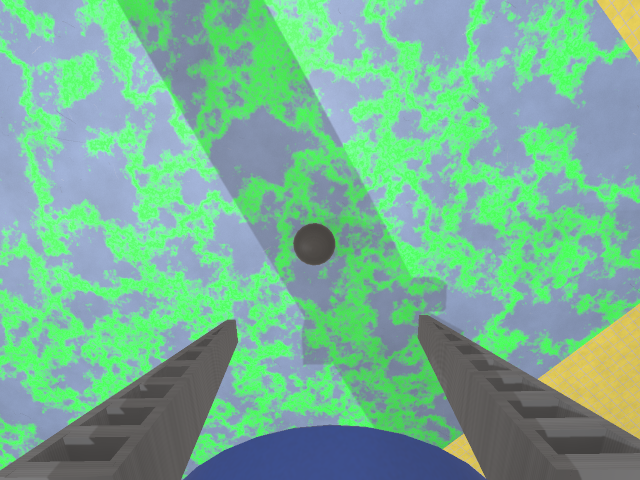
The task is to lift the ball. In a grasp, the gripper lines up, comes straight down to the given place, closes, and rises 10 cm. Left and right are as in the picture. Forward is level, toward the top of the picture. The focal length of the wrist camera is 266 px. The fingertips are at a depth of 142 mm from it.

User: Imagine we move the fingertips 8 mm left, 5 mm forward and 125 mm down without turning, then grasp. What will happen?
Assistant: It's held firmly, and lifts cleanly.
